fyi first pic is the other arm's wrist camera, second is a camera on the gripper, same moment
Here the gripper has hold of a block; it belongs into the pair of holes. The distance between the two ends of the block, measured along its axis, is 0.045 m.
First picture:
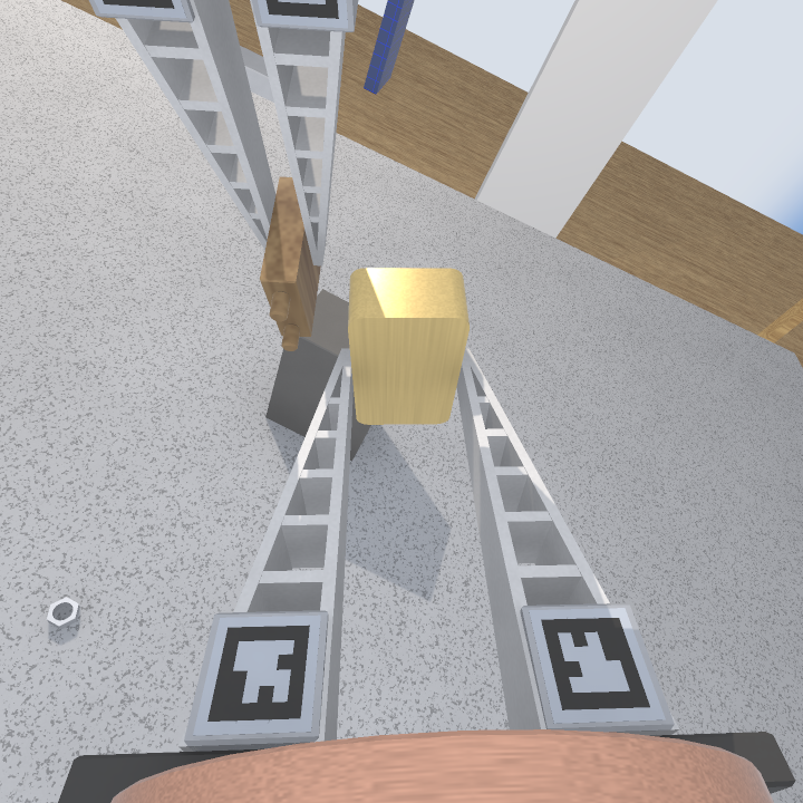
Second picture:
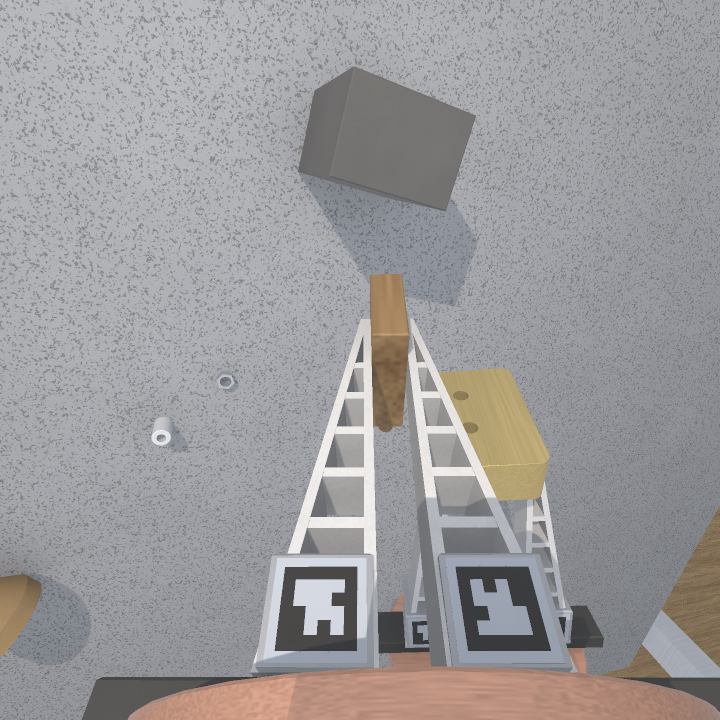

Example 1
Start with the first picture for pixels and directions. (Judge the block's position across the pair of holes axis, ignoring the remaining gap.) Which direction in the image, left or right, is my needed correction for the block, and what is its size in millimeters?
Right, 27 mm
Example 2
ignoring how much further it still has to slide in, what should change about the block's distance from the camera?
make it closer
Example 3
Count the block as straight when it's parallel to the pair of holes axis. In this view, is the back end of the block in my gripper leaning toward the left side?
No
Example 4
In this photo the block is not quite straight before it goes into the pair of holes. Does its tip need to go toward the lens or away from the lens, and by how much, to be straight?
Toward the lens, 9°
